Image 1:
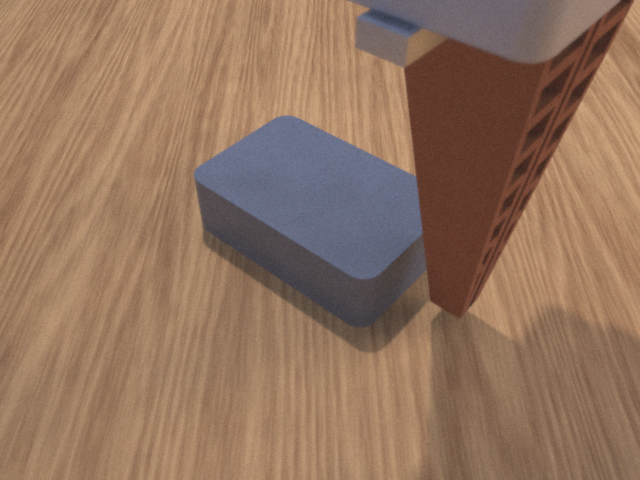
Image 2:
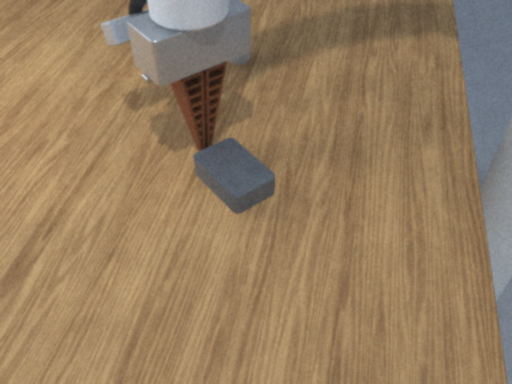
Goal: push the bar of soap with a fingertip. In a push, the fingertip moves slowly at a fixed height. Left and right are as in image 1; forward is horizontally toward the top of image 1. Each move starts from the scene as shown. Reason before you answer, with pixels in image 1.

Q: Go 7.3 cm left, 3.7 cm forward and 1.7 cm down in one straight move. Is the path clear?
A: Path of the gripper's tip: (454, 299) to (246, 253)
Height above the table: 0.7 cm to -1.0 cm
After 1.0 cm, a finger hits the bar of soap at (419, 234).
Answer: No.

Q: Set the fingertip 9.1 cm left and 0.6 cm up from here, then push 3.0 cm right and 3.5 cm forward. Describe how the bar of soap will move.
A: Center of mass: (320, 211)
Path: (173, 285) to (272, 211)
Looking along the push, its line passes 1.2 cm left of the center of mass.
Pushing on the left turns it clockwise.
Answer: It slides, and turns clockwise by about 10° (seen from above).

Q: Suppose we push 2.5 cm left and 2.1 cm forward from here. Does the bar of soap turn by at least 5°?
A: Center of mass: (320, 211)
Path: (454, 299) to (374, 253)
The line of the push goes through the center of mass.
That leaves almost no lever to turn it.
Answer: No

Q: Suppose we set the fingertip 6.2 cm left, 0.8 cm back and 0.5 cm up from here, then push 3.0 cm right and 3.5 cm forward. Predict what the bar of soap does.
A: Center of mass: (320, 211)
Path: (263, 308) to (354, 230)
Looking along the push, its line passes 1.6 cm right of the center of mass.
Pushing on the right turns it counterclockwise.
Answer: It slides, and turns counterclockwise by about 25° (seen from above).

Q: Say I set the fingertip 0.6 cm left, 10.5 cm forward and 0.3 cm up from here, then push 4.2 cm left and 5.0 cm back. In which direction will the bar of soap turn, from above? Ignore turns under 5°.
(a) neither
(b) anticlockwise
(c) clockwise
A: Center of mass: (320, 211)
Path: (405, 113) to (308, 185)
Looking along the push, its line passes 1.5 cm right of the center of mass.
Pushing on the right turns it counterclockwise.
Answer: b

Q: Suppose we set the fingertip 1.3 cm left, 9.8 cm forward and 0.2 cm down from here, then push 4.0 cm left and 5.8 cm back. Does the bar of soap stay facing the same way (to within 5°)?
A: Center of mass: (320, 211)
Path: (390, 130) to (295, 220)
Looking along the push, its line passes 0.9 cm right of the center of mass.
Pushing on the right turns it counterclockwise.
Answer: No.
